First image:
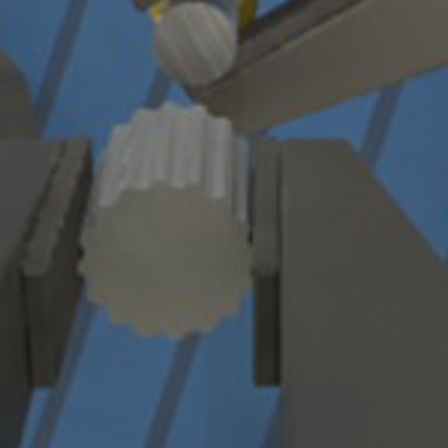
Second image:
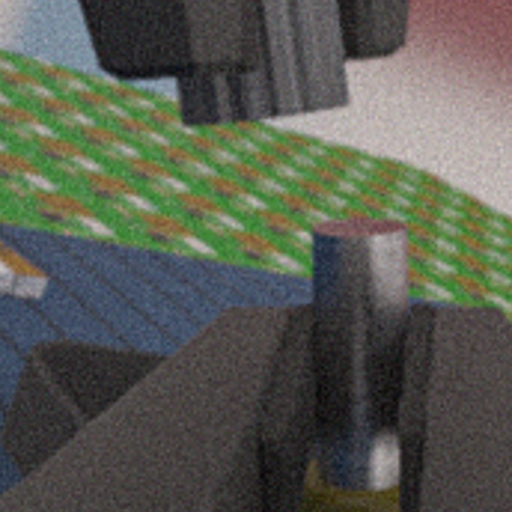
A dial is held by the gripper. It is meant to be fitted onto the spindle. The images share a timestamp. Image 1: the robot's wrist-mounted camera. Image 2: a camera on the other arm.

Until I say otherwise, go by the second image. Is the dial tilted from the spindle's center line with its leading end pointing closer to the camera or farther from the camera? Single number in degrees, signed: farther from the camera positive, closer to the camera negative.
-3.7
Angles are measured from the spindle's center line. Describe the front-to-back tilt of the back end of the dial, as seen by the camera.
Leaning away from the camera
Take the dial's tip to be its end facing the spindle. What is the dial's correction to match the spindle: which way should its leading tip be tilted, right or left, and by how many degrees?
Left, 6.6 degrees
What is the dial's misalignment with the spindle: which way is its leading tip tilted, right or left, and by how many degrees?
Right, 6.6 degrees
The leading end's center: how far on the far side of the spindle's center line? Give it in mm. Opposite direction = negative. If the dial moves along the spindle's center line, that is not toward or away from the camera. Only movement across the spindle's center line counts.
8
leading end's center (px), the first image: (176, 175)
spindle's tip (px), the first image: (194, 44)
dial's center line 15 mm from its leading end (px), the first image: (169, 248)
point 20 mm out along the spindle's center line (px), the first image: (184, 92)
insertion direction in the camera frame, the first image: [-0.03, -0.25, 0.97]
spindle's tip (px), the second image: (359, 226)
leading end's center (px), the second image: (267, 115)
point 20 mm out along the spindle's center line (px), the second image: (355, 6)
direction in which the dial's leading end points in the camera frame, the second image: [0.12, 0.98, 0.18]
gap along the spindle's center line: 10 mm
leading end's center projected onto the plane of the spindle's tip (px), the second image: (270, 213)
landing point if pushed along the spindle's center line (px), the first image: (181, 147)
